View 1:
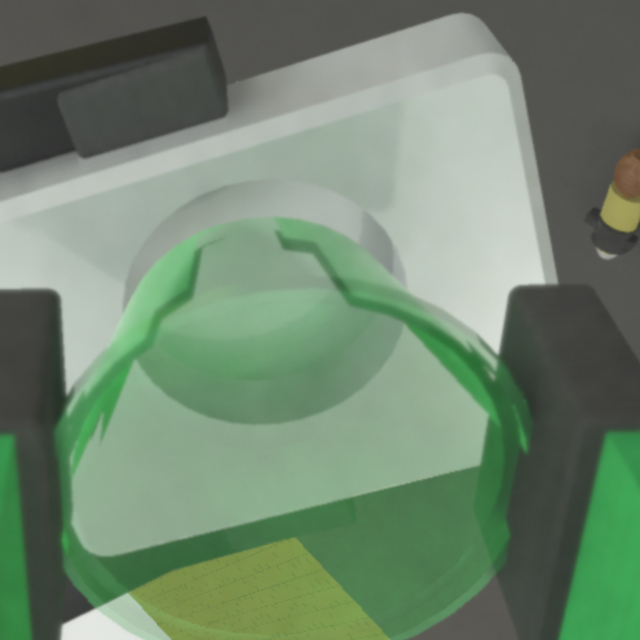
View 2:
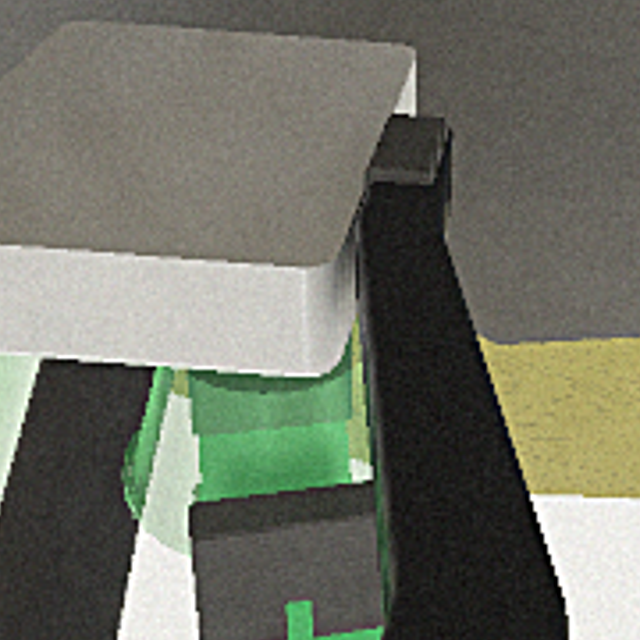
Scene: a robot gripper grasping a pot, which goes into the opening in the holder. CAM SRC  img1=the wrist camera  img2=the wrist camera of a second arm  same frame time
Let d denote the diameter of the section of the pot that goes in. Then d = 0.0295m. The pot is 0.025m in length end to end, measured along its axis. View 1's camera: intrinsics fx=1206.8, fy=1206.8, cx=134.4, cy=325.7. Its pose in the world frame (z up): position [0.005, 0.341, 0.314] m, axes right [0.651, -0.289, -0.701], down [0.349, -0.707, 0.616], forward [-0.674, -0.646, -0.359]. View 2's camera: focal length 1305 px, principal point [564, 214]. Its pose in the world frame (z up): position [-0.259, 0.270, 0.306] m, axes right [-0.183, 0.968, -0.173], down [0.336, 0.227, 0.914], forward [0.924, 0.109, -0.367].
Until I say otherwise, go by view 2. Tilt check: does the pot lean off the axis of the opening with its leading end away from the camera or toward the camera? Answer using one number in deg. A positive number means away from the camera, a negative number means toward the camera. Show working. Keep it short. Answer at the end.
Leading end at [271, 331]
20 mm back along its center line: [272, 439]
If it were straight, that would be at [277, 441]
The difference has a component of 1.6 px away from the camera
At about 4.13 px/mm, that's 1.6 / 4.13 = 0.4 mm
Its back end leans asin(0.4 / 20) = 1° that way, so its leading end points toward the camera
Answer: -1
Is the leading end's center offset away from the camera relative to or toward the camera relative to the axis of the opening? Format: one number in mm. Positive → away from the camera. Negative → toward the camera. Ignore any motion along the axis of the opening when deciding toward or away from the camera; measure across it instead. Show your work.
View 2: leading end at [271, 331], opening at [223, 230]
View 1: leading end at [261, 340], opening at [264, 309]
Let g be the gap along the axis, d the offset away from view 2's camera, and s the offset to the right in view 2
s ≈ 5.7 mm
In view 2 it looks 14.9 mm out along the axis: 0.87 g - 0.49 d + 0.01 s = 14.9
In view 1 it looks -0.8 mm across the axis (right is positive): 0.99 d + 0.14 s = -0.8
Solving: g = 16.2 mm, d = -1.6 mm
Answer: -1.6
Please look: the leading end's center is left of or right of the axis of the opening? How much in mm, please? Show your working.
Leading end at [271, 331], opening at [223, 230]
Gap along the axis ≈ 16.2 mm
Pushed straight in, it lands at [266, 233]
Its miss has a component of 42.8 px right
Scale that way ≈ 7.45 px/mm
Offset = 42.8 / 7.45 = 5.7 mm
Answer: Right, 5.7 mm
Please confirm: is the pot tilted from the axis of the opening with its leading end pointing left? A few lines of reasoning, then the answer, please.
Leading end at [271, 331]
20 mm back along its center line: [272, 439]
If it were straight, that would be at [277, 441]
The difference has a component of 4.5 px left
At about 6.78 px/mm, that's 4.5 / 6.78 = 0.7 mm
Its back end leans asin(0.7 / 20) = 2° that way, so its leading end points right
Answer: No
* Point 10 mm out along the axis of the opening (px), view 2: [227, 292]
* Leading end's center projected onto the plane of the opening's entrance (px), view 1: [251, 267]
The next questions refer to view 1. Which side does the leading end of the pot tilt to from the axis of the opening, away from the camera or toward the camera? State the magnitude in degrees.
Toward, 2 degrees
